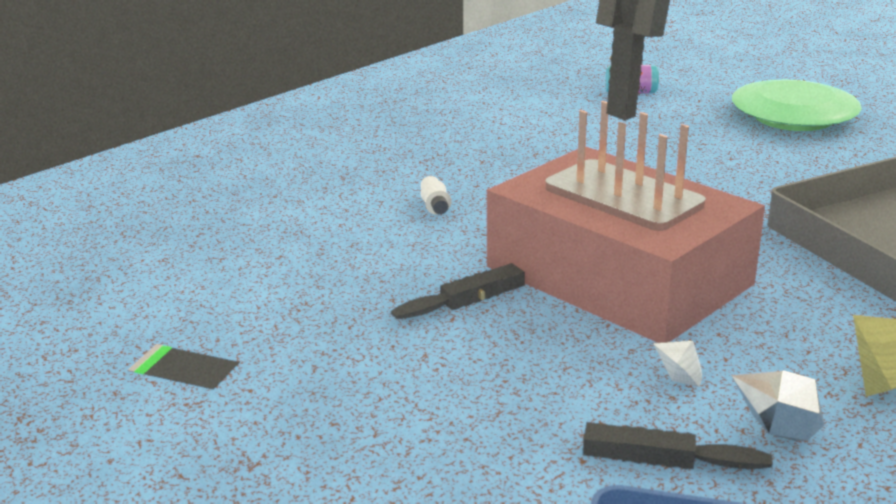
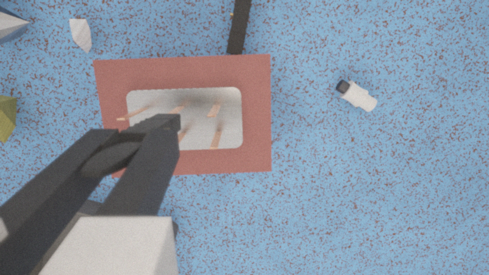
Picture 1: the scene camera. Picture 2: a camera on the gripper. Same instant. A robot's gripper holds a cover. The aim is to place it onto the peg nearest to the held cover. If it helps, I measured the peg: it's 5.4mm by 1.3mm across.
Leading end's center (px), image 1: (620, 115)
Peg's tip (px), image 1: (622, 122)
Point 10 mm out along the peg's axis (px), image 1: (623, 106)
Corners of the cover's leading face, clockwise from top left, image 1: (605, 113), (616, 109), (636, 116), (625, 121)
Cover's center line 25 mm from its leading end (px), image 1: (625, 73)
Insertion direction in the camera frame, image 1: [0.01, 0.89, 0.46]
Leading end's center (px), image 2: (169, 121)
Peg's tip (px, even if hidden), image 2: (166, 117)
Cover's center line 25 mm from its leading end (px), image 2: (155, 130)
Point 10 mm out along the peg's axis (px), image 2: (161, 121)
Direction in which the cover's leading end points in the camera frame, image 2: [0.03, -0.26, 0.97]
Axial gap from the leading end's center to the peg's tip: 3.3 mm
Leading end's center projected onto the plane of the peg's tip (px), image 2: (170, 120)
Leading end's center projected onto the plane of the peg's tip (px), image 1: (620, 120)
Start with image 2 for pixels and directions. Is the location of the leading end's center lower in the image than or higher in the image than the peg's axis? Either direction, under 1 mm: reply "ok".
Lower
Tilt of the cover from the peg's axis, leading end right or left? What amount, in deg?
3 degrees right
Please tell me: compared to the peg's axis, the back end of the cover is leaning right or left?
Left
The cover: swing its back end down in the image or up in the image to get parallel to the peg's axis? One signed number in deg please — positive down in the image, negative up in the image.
0
